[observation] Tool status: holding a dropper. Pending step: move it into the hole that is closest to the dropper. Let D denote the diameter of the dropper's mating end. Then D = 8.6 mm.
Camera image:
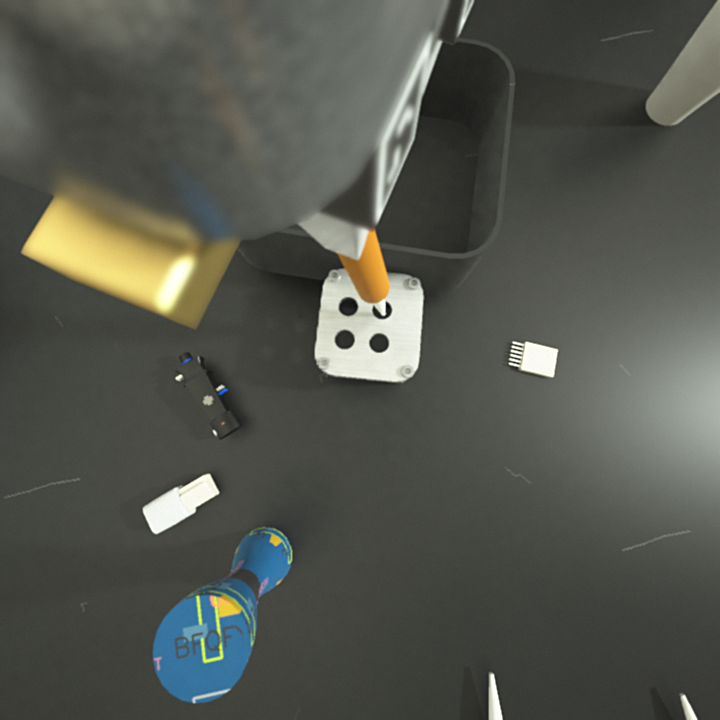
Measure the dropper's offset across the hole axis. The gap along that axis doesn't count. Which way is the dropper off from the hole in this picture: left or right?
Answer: right
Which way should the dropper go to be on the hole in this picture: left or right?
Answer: left
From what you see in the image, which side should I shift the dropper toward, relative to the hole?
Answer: The left
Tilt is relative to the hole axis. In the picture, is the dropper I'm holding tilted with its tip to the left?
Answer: No
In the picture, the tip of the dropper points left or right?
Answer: right
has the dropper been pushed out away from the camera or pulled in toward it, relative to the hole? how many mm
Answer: pulled in toward the camera, 2.4 mm
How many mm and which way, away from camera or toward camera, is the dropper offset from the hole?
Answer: 2.4 mm toward the camera.
